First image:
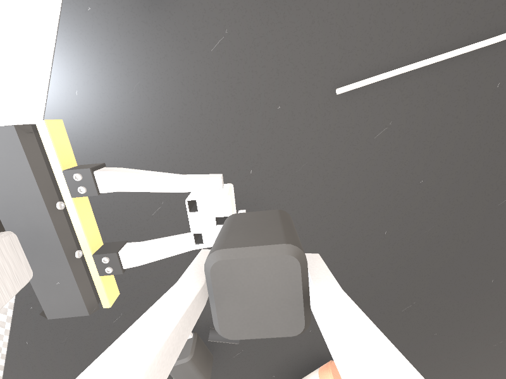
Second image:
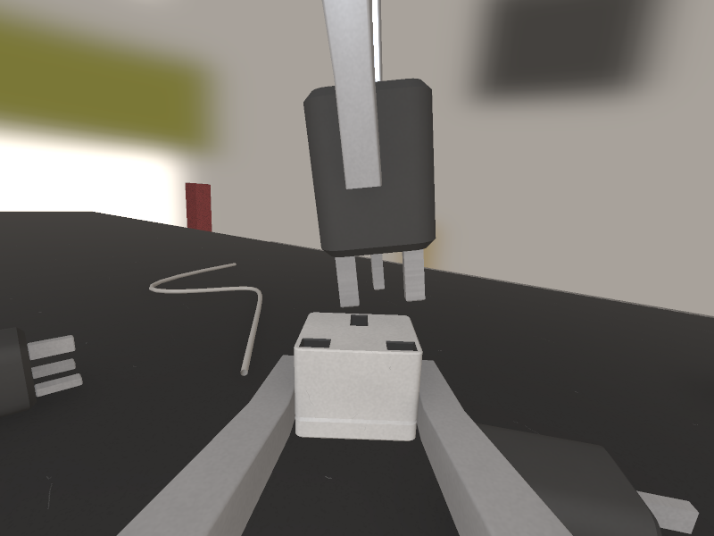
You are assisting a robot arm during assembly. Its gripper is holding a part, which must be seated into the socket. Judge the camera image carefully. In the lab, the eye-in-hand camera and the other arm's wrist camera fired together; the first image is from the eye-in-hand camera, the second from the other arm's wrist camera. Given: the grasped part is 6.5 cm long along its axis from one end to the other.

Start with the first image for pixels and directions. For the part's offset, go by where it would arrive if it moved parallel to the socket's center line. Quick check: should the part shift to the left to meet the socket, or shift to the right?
It should shift to the left.
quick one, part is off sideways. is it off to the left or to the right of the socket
to the right
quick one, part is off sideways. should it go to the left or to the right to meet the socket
to the left
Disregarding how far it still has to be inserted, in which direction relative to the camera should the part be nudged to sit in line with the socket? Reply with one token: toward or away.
toward
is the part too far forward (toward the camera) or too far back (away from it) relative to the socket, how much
too far back, 1.1 mm
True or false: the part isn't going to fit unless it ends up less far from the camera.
True
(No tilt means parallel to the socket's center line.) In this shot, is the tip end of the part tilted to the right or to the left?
It's tilted to the right.
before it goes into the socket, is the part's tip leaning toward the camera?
no
